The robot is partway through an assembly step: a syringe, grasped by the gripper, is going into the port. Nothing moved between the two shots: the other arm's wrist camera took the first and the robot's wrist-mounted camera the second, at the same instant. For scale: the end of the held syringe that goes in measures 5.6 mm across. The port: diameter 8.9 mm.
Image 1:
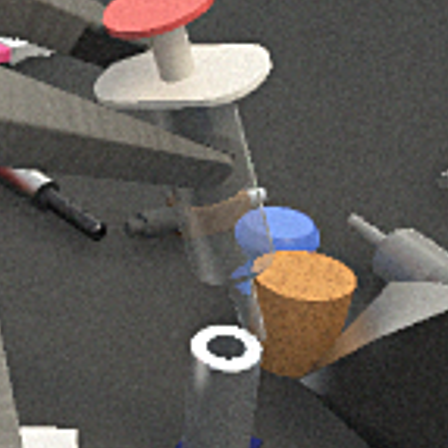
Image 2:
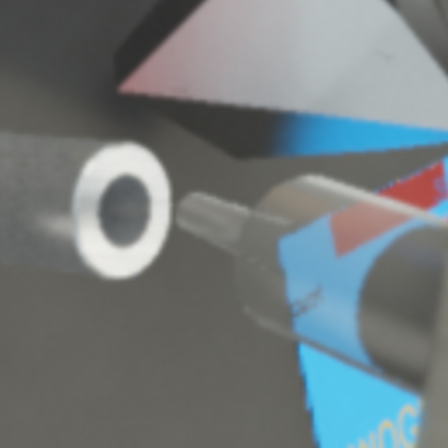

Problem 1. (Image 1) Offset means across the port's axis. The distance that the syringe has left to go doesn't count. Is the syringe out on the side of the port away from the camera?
No
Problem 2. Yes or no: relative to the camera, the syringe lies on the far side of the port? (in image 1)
No
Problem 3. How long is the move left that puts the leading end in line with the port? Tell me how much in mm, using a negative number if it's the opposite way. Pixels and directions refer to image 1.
6
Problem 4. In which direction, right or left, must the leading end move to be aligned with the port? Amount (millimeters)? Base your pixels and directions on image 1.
Left, 6 mm
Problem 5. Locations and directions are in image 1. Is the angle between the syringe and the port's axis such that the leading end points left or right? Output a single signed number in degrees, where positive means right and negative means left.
17
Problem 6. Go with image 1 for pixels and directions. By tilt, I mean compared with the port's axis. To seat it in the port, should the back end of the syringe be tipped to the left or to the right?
right
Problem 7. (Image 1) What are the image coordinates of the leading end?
[256, 336]
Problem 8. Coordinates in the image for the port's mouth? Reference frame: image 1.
[226, 346]
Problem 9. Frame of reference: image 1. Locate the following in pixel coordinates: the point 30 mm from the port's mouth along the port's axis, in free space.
[239, 236]
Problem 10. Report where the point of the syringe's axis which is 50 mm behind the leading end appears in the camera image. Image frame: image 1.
[200, 149]
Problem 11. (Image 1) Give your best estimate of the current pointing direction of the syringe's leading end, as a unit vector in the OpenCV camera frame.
[0.37, 0.75, 0.55]
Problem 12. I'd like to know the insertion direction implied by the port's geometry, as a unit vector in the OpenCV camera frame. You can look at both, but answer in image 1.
[0.07, 0.79, 0.61]
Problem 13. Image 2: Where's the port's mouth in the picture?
[125, 211]
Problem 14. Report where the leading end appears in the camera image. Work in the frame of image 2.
[192, 211]
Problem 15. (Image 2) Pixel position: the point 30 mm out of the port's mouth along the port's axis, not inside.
[335, 234]
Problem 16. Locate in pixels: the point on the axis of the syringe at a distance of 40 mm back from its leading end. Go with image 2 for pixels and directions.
[406, 296]
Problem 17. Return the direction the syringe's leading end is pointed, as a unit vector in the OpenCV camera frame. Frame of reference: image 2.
[-0.66, -0.20, 0.73]
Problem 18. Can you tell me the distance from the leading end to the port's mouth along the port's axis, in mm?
5 mm
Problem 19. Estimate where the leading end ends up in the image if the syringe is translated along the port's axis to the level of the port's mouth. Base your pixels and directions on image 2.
[161, 208]
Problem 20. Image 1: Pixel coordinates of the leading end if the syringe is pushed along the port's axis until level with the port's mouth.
[253, 353]
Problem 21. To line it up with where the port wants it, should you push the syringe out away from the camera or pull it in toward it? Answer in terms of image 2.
Pull in
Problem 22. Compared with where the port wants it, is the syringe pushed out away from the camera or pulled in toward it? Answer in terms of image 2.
Pushed out
